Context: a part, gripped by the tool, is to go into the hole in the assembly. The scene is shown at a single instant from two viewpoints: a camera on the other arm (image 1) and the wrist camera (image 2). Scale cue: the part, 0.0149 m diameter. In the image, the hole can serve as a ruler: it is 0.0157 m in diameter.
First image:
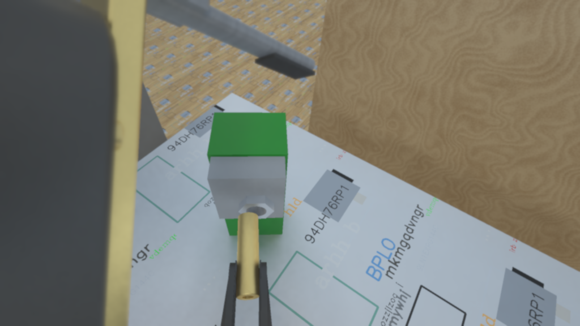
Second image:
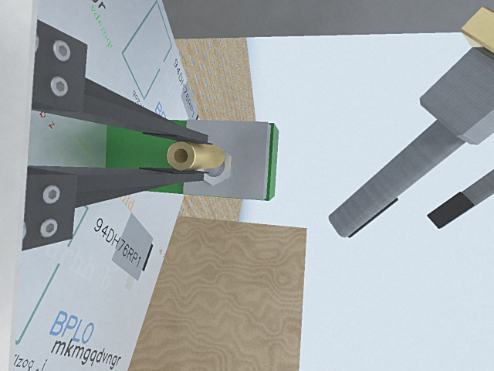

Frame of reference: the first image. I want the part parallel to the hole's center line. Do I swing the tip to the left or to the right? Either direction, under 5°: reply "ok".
ok
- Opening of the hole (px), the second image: (213, 165)
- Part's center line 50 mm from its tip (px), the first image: (247, 286)
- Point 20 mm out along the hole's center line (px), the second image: (204, 165)
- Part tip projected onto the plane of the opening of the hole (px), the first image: (248, 210)
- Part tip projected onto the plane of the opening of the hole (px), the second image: (215, 157)
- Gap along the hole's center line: 5.4 mm
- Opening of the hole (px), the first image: (256, 211)
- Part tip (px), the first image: (248, 217)
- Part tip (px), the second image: (213, 156)
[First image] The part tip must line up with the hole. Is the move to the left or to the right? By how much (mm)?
Right, 6.0 mm
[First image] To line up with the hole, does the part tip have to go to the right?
Yes
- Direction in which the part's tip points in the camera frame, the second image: [0.19, -0.08, 0.98]
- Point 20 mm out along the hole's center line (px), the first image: (255, 235)
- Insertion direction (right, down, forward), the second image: [0.20, -0.04, 0.98]
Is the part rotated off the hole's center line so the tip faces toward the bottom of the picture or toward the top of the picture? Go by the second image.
Up
